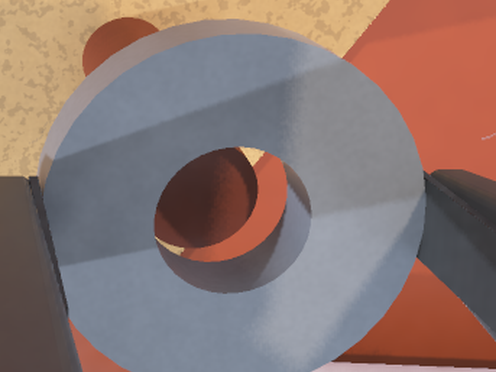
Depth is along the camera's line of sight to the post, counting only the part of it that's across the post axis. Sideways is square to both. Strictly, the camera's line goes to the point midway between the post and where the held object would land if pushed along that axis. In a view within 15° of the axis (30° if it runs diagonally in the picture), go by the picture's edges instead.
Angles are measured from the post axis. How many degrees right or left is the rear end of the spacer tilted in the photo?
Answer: 2° right.
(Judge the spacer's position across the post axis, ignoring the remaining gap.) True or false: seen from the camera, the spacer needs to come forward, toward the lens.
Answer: False
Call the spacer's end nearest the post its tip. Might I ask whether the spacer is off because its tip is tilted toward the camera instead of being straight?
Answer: No
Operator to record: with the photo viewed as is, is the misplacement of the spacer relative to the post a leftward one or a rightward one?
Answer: Rightward
